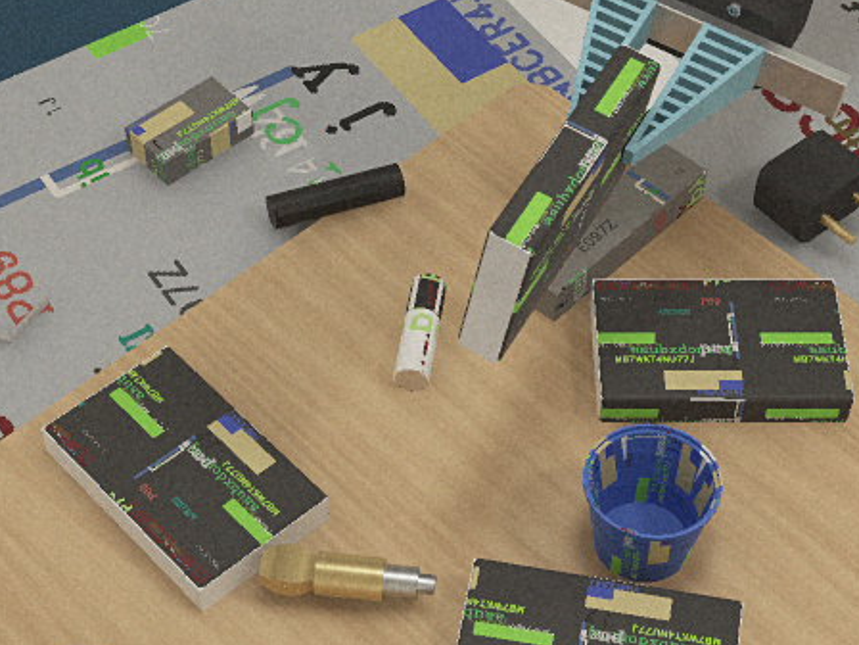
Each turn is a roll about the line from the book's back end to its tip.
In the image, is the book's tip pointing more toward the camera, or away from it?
Toward
